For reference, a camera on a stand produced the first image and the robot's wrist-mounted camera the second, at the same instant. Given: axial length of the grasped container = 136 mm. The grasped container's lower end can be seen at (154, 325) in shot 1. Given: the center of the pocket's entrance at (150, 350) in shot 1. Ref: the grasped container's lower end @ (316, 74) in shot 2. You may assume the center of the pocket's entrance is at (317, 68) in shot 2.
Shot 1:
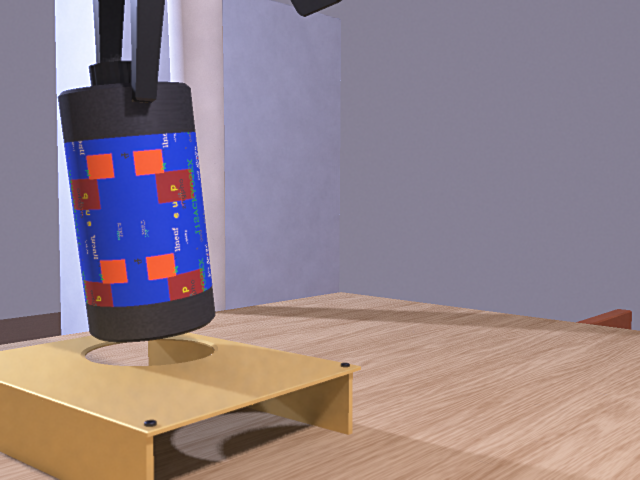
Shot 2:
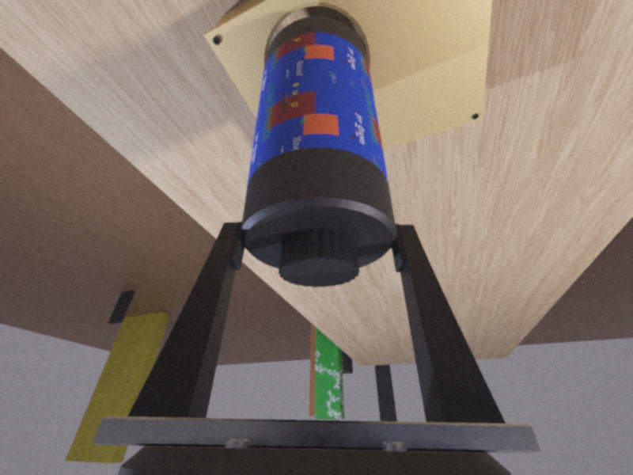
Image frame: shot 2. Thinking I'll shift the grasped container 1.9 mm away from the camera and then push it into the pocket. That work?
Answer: No. Tilt the grasped container's tail end 7 degrees toward the camera, pivoting on its leading end. Then make that move, and guide it straight in.

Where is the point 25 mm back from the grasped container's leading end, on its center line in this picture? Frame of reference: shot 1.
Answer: (148, 279)

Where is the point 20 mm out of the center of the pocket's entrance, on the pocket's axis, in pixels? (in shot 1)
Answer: (150, 312)

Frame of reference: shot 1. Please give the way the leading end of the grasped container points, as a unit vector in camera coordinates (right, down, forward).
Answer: [0.09, 0.99, 0.14]

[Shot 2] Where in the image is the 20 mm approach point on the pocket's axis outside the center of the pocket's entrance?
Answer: (316, 83)

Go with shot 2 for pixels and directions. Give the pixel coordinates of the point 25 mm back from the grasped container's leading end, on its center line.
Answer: (316, 99)

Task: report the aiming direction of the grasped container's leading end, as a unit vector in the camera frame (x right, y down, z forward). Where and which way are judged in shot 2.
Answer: [-0.01, -0.88, 0.48]

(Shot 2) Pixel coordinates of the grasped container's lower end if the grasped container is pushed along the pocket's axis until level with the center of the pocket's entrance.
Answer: (316, 65)

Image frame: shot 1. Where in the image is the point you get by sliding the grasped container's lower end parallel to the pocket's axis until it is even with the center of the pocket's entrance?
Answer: (154, 349)
